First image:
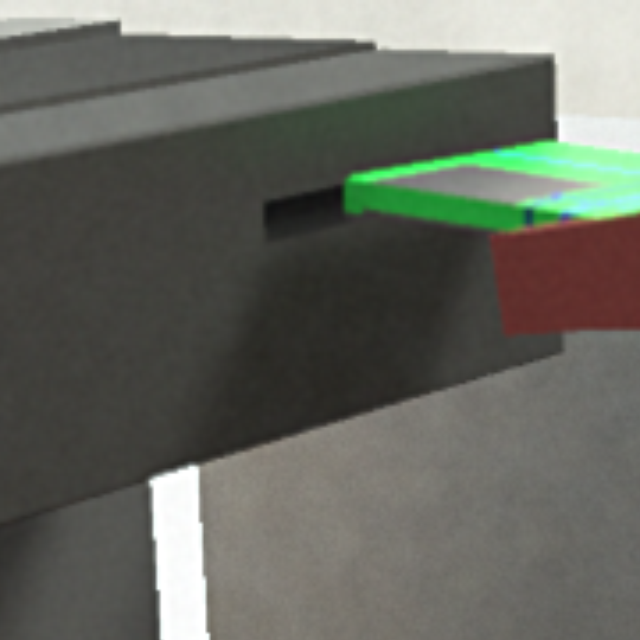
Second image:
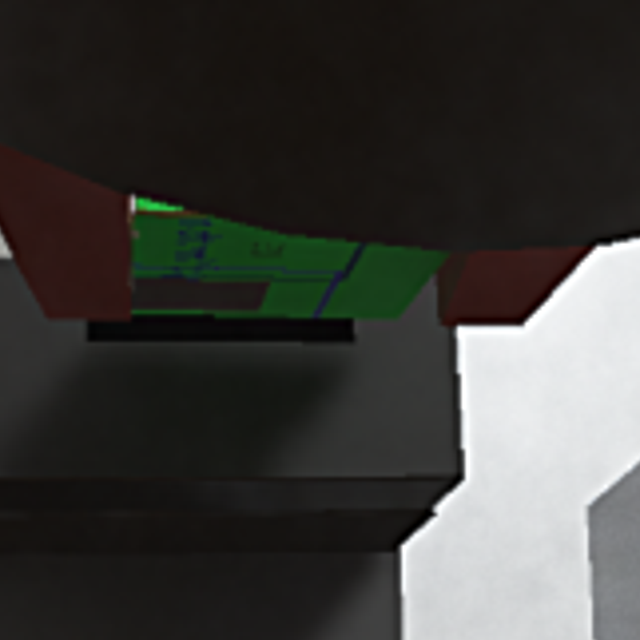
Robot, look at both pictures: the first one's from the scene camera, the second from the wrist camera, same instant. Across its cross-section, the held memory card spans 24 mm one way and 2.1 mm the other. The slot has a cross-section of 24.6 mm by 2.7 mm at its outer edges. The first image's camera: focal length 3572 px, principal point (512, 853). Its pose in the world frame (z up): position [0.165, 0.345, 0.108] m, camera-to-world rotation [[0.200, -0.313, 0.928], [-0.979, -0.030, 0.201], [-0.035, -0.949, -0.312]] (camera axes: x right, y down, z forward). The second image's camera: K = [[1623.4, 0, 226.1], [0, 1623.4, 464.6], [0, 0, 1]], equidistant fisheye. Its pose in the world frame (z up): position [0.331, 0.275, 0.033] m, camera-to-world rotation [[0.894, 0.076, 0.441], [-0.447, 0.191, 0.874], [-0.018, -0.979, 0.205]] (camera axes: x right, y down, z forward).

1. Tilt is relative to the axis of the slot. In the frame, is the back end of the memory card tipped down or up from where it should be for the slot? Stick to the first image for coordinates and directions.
down
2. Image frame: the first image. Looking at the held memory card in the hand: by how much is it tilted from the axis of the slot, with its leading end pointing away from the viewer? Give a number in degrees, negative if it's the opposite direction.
0
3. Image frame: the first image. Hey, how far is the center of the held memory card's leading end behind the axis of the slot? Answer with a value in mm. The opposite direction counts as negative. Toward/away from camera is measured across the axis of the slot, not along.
3
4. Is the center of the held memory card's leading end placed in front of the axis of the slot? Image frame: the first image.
No
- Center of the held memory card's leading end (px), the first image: (452, 174)
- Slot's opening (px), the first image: (377, 196)
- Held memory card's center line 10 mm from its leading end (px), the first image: (578, 193)
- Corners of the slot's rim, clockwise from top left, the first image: (262, 201), (482, 153), (483, 192), (264, 244)
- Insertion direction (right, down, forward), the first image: [-0.83, -0.15, 0.54]
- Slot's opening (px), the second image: (221, 328)
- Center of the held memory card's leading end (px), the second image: (264, 305)
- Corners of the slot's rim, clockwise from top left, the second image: (86, 314), (354, 315), (355, 343), (86, 342)
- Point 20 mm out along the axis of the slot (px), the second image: (239, 256)
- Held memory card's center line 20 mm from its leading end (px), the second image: (288, 247)
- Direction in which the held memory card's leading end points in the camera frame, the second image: [-0.07, 0.13, 0.99]
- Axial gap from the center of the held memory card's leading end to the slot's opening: 3 mm
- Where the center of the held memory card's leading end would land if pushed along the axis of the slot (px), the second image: (261, 316)
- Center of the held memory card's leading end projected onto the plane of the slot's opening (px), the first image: (409, 172)
